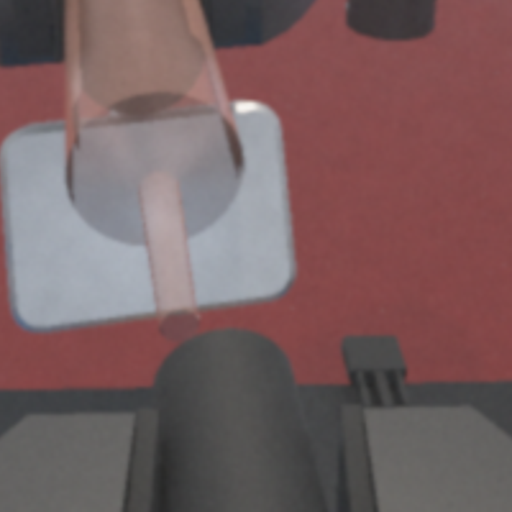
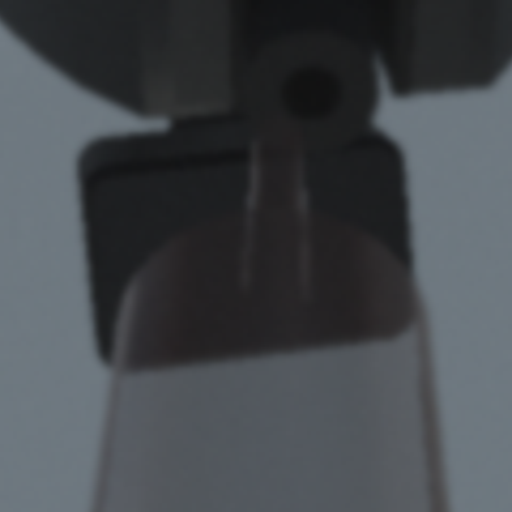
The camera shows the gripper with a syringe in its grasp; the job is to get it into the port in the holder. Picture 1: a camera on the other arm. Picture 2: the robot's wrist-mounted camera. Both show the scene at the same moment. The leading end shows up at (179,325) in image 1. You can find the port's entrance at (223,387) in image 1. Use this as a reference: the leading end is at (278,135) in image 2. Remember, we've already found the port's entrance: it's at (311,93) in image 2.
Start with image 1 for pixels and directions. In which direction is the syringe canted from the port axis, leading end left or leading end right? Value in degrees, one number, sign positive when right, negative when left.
+1
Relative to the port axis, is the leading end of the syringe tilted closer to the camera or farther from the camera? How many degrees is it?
2° farther
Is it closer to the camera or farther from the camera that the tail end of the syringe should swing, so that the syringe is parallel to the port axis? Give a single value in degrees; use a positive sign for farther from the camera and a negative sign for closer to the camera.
+2
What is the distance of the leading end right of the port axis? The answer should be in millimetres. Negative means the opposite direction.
-2.7
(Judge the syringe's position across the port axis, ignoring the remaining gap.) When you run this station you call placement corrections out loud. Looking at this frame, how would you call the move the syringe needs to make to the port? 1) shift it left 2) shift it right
2
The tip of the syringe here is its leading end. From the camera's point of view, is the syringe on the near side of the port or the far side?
The far side.
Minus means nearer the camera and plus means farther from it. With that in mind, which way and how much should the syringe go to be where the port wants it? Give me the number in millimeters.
-1.6 mm
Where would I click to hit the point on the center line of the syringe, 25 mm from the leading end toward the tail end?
(154,160)
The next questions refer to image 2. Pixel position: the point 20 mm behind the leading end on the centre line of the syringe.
(274,308)
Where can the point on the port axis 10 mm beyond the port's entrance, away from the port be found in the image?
(316,159)
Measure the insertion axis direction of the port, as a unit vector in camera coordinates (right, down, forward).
[-0.03, -0.44, 0.90]
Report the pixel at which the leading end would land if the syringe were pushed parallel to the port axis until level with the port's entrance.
(276,73)
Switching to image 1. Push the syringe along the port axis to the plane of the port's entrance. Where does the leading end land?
(188,411)
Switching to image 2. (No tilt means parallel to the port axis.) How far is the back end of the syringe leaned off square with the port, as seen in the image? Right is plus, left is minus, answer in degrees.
-2°
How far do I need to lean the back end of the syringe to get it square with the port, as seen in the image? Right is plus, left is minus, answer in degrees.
2°
